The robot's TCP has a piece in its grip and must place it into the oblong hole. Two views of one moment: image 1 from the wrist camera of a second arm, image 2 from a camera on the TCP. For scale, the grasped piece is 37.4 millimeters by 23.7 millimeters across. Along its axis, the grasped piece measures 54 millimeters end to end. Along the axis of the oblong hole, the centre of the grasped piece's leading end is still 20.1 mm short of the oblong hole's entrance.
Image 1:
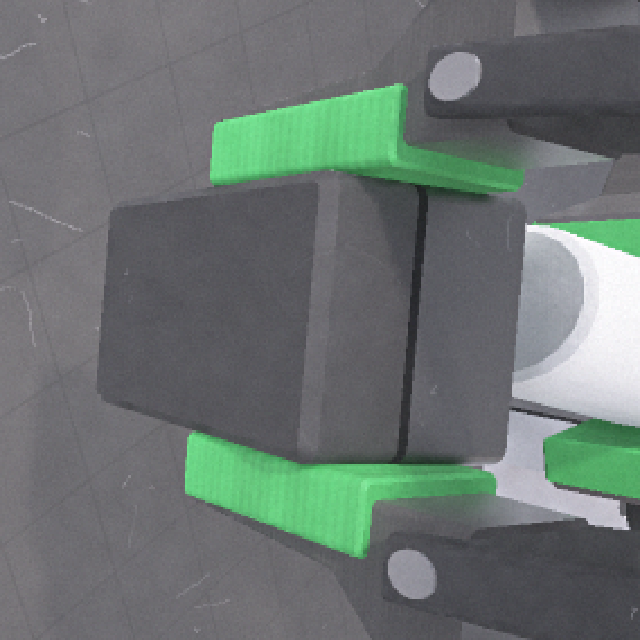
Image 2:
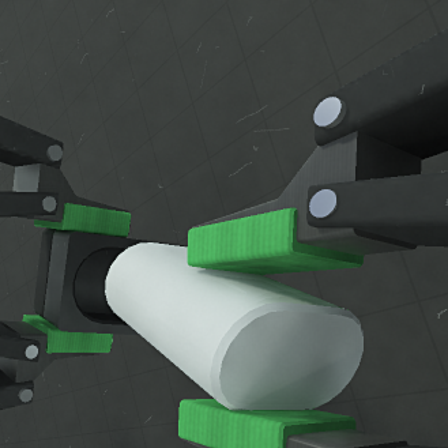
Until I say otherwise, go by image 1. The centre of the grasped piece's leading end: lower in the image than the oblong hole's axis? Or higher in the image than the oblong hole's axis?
higher

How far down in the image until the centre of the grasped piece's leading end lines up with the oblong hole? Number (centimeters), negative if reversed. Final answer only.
0.45

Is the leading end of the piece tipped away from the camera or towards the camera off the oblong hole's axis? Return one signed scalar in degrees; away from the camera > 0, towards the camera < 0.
1

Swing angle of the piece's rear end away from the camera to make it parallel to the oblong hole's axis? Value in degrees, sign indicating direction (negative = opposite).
1

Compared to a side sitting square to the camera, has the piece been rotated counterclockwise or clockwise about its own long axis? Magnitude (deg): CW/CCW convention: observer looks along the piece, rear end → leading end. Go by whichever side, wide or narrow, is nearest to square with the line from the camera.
13° clockwise
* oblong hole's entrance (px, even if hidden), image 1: [356, 320]
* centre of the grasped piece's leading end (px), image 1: [459, 299]
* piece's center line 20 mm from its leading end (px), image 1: [549, 326]
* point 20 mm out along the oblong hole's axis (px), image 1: [457, 328]
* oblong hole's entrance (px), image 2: [127, 287]
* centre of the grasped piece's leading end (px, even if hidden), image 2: [161, 283]
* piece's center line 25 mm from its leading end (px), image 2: [210, 312]
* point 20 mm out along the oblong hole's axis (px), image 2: [158, 298]
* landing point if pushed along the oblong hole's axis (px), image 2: [129, 274]
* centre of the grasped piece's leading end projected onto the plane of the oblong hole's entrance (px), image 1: [358, 290]
